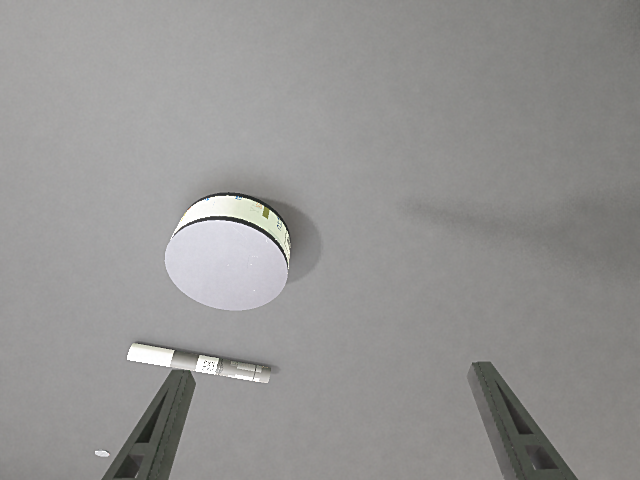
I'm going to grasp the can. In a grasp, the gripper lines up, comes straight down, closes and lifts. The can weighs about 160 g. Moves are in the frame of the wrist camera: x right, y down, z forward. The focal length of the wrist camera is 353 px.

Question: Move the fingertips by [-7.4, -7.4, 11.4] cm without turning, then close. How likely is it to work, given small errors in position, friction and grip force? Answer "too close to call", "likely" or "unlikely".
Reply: unlikely

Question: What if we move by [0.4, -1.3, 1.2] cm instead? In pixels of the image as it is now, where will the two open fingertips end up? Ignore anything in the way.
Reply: [216, 330] and [467, 323]
